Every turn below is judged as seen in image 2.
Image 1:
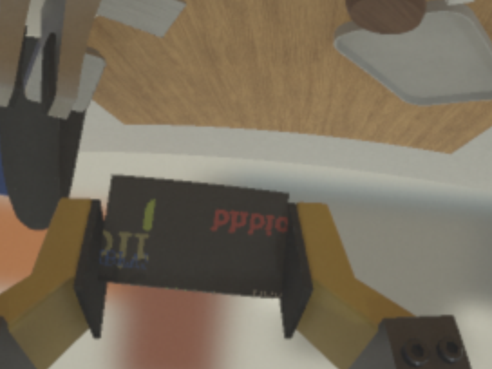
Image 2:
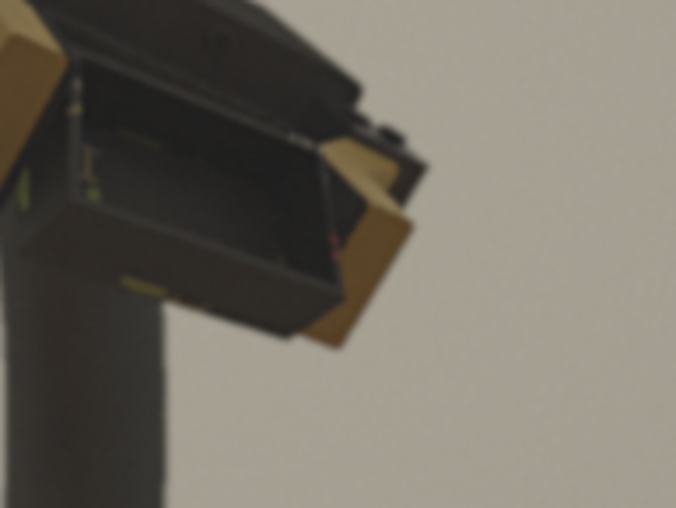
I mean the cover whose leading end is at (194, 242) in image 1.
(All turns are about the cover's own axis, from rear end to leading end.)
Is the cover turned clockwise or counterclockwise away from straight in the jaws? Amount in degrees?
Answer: counterclockwise, 5°
